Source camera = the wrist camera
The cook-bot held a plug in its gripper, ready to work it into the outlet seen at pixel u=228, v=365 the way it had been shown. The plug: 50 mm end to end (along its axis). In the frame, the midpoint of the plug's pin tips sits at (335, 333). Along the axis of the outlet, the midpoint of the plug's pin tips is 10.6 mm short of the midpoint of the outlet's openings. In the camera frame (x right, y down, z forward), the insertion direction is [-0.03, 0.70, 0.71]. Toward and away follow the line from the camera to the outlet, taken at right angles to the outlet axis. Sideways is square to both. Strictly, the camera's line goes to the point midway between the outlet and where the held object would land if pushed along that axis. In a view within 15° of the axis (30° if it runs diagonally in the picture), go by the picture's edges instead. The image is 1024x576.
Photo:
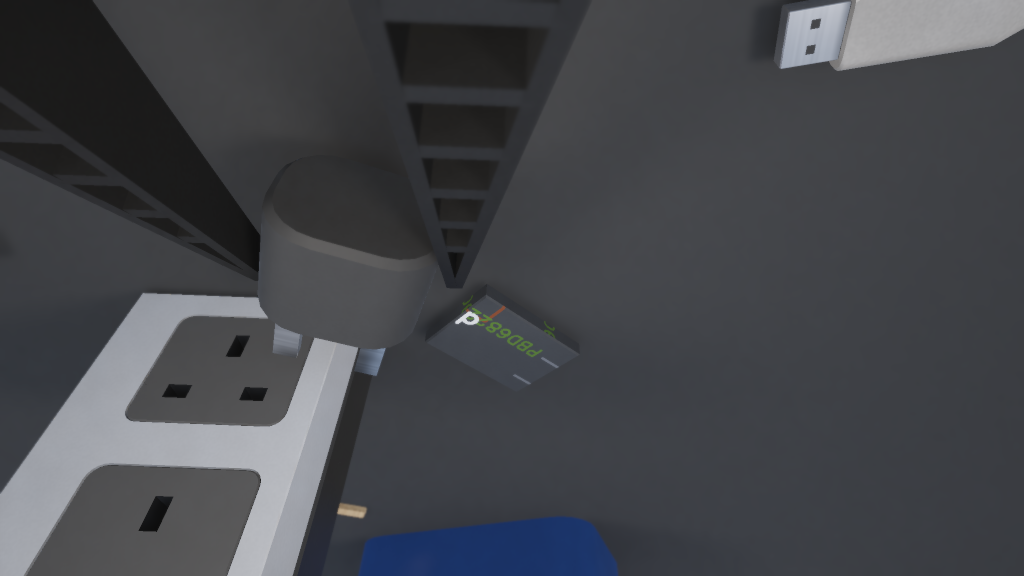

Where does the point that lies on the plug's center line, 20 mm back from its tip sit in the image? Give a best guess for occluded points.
(345, 289)
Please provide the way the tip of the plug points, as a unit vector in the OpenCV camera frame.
[-0.35, 0.66, 0.67]
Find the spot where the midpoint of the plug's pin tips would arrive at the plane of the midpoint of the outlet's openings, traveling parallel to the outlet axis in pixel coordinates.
(342, 355)
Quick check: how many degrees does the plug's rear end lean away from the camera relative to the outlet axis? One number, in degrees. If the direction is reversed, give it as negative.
-11
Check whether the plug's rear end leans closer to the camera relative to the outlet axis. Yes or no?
yes
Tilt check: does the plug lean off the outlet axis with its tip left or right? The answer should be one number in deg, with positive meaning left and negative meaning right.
16
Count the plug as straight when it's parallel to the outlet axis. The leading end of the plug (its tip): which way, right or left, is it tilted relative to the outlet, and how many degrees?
Left, 16°
